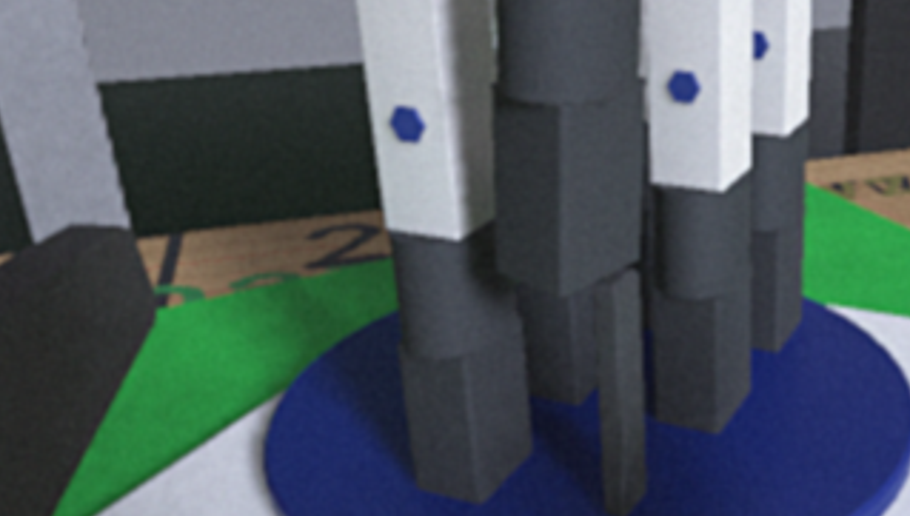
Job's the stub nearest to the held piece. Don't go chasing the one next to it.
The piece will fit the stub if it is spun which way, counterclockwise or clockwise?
counterclockwise
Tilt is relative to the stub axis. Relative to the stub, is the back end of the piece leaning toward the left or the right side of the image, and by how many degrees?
Toward the right side, 4 degrees
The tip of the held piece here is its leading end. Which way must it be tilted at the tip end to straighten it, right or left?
right
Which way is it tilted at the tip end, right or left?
left
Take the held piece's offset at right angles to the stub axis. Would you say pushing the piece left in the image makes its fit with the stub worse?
Yes
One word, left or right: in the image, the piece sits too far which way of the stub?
left
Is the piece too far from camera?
No
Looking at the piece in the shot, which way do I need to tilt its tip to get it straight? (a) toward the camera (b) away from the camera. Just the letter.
a
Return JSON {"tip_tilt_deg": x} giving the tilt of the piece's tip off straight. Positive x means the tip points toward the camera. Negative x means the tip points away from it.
{"tip_tilt_deg": -3}
